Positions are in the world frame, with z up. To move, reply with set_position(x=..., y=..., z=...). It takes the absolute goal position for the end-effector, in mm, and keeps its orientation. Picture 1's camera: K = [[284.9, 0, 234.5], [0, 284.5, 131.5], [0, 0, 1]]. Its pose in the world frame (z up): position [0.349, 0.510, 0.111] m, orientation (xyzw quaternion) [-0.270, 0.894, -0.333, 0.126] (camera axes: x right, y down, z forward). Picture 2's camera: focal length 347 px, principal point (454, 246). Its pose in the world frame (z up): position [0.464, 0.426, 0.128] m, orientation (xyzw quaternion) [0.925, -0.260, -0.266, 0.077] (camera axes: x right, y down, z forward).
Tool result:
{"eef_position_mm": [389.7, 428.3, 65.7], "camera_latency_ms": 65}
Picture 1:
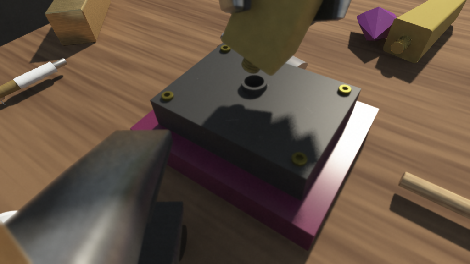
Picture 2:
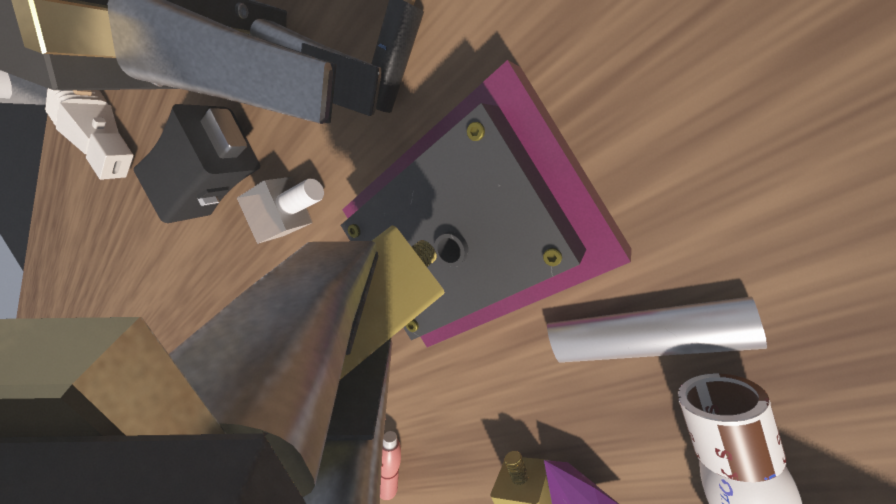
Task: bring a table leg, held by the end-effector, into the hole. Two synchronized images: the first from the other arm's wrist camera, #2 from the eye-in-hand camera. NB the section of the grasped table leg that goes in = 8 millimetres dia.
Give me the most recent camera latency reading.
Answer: 65 ms
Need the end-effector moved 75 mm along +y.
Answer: set_position(x=389.7, y=503.3, z=65.7)
